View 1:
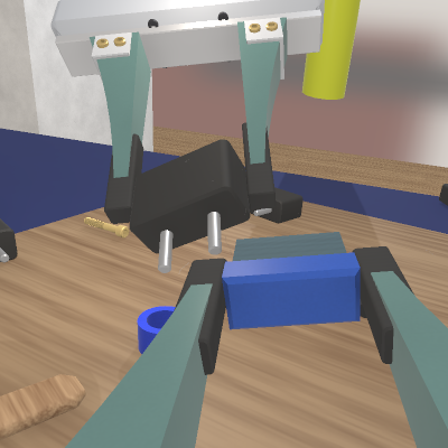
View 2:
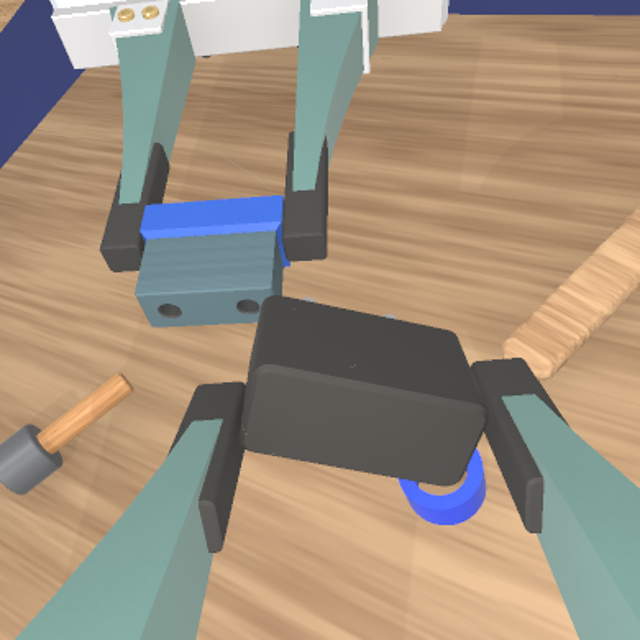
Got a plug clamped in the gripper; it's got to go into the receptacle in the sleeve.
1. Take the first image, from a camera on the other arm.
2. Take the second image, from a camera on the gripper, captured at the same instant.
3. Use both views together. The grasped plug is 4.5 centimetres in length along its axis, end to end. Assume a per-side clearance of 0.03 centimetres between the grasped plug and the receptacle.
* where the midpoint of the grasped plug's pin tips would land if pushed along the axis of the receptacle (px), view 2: [348, 304]
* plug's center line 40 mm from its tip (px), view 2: [360, 416]
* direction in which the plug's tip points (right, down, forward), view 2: [0.01, -0.52, 0.86]
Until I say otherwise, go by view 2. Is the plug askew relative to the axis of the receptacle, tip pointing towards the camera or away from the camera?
away
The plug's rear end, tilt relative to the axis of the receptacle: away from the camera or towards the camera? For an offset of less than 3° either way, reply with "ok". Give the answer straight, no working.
towards
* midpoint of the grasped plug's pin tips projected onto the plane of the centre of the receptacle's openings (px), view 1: [188, 264]
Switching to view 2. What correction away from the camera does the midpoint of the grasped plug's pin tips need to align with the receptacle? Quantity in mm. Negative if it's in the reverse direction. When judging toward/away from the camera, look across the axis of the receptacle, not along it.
5.3
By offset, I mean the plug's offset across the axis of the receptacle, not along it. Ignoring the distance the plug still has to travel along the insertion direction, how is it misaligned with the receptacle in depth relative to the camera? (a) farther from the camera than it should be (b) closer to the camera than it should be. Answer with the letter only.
b
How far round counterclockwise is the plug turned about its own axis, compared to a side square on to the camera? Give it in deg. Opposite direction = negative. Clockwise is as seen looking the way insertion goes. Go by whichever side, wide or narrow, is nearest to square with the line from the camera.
-21
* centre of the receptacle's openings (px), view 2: [208, 309]
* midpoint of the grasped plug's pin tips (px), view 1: [189, 261]
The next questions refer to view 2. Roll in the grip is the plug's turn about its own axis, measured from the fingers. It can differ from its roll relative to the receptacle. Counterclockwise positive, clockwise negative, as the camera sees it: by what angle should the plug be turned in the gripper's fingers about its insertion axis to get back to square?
19°
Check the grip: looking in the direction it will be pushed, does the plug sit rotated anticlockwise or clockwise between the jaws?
It sits rotated clockwise between the jaws.
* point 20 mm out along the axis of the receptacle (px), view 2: [198, 381]
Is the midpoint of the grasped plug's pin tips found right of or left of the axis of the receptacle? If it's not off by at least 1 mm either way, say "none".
right
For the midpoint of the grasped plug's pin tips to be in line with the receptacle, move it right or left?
left
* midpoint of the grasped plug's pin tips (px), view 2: [348, 313]
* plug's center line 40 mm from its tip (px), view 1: [190, 180]
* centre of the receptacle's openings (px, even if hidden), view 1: [289, 254]
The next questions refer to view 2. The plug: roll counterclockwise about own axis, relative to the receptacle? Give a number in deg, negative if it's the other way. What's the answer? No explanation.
-19
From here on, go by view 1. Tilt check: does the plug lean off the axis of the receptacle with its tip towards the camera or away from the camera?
away
